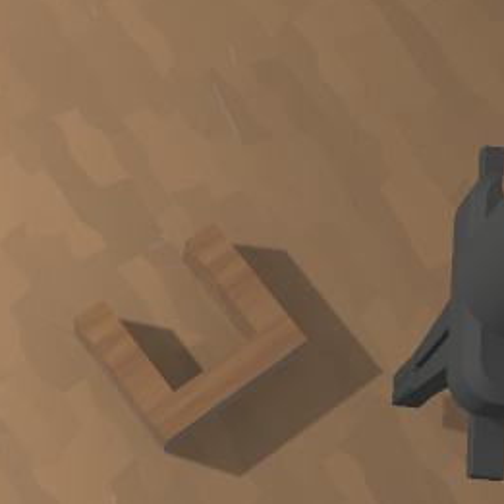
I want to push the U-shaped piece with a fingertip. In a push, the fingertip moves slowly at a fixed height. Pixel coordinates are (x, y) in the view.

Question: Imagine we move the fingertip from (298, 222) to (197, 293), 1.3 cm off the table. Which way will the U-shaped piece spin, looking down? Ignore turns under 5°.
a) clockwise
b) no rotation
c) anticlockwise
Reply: c
